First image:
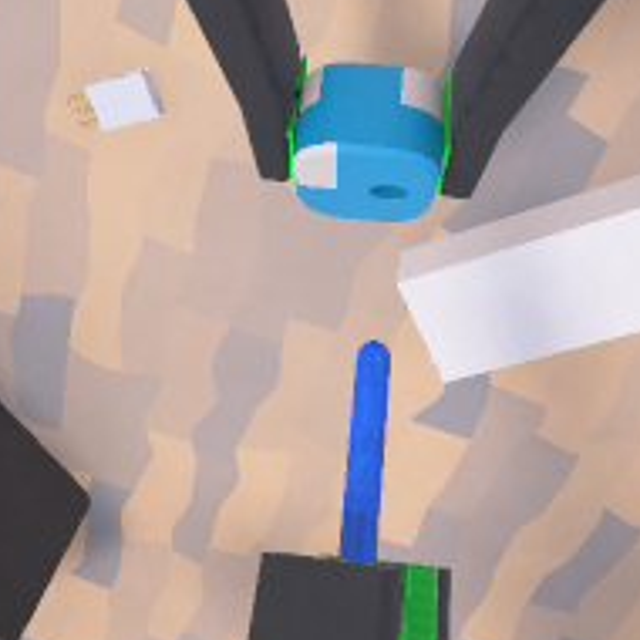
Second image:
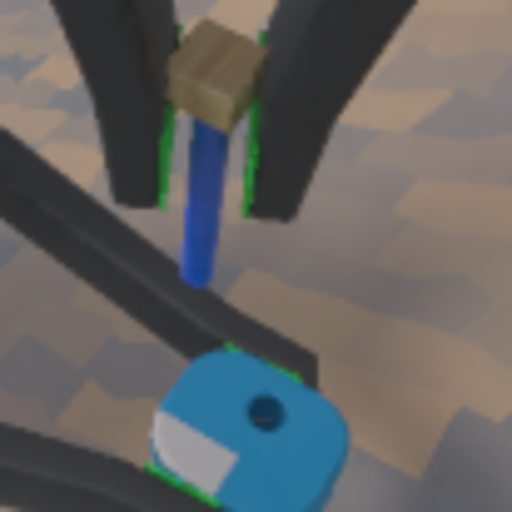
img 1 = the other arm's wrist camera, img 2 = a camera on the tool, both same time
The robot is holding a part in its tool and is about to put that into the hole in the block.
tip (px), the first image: (375, 341)
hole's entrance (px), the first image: (389, 194)
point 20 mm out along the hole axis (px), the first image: (379, 306)
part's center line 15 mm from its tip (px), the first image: (366, 452)
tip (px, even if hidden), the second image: (196, 279)
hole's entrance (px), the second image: (267, 411)
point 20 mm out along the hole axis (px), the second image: (281, 354)
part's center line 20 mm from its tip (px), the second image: (204, 199)
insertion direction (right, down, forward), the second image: [-0.02, 0.56, 0.83]
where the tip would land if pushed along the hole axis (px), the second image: (188, 370)
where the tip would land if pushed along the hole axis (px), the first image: (390, 156)

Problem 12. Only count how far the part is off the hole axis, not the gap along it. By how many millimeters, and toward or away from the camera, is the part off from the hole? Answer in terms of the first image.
14.6 mm toward the camera.
